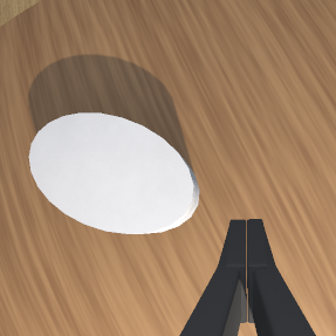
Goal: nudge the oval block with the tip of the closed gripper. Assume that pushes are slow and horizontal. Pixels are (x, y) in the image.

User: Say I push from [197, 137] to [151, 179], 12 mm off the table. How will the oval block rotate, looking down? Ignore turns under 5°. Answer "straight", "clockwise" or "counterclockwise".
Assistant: clockwise
